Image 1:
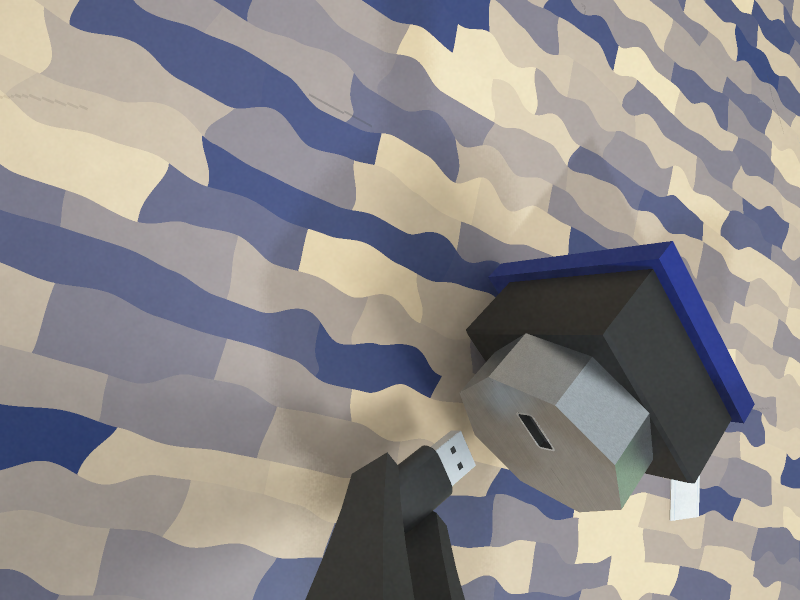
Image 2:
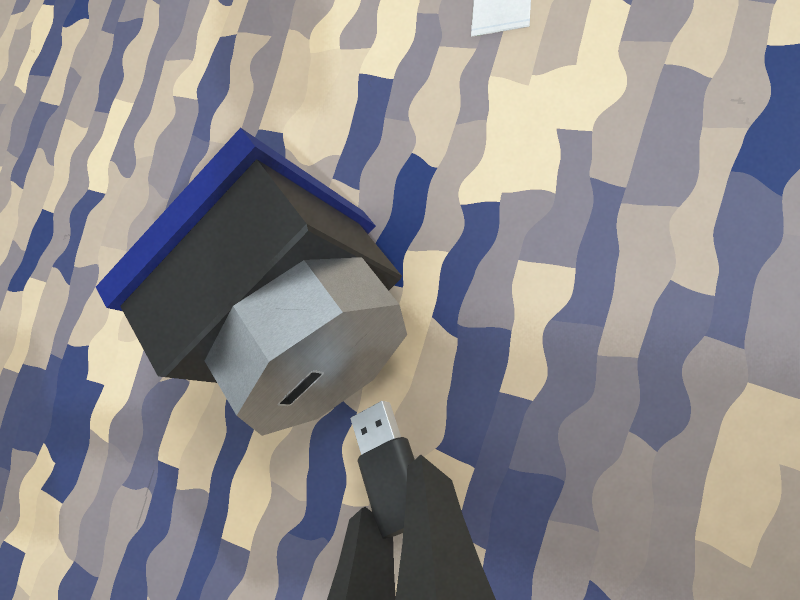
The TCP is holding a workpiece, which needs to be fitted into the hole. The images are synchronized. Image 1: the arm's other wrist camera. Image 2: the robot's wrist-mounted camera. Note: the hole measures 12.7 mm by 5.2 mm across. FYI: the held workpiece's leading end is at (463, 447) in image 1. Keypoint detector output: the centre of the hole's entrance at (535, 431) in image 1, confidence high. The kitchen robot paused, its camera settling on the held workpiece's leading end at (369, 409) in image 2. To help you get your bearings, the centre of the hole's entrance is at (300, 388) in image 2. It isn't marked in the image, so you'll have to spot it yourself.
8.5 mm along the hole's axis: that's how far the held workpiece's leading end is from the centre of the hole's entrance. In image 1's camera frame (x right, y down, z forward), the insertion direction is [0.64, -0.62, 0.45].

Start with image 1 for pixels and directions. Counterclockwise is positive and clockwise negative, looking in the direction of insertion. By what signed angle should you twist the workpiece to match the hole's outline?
-3°

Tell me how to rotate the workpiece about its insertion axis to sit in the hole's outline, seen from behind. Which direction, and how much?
Clockwise, 3 degrees

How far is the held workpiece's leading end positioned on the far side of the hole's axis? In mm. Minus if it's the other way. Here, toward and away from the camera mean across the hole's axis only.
+22.1

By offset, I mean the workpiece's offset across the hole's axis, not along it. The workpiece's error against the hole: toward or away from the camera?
Away

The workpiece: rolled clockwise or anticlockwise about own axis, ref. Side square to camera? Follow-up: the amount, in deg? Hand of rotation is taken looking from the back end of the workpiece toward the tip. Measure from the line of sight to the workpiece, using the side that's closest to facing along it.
26 deg clockwise

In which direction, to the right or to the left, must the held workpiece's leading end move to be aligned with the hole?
Right

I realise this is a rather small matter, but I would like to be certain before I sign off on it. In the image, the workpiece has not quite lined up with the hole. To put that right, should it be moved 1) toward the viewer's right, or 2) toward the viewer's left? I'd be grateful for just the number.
1

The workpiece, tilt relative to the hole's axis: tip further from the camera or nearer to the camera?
Further

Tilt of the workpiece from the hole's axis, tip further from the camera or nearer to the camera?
Further

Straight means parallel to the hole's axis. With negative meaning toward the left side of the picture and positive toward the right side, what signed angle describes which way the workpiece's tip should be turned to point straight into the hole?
-8°
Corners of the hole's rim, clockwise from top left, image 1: (517, 413), (531, 415), (553, 449), (539, 446)
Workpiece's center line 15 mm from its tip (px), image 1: (430, 475)
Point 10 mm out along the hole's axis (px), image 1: (514, 458)
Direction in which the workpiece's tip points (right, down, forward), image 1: [0.70, -0.39, 0.61]
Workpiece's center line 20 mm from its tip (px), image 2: (390, 475)
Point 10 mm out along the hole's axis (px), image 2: (320, 418)
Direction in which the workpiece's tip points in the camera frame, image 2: [-0.31, -0.84, 0.45]
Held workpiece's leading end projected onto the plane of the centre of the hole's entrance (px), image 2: (354, 387)
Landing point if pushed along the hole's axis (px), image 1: (480, 427)
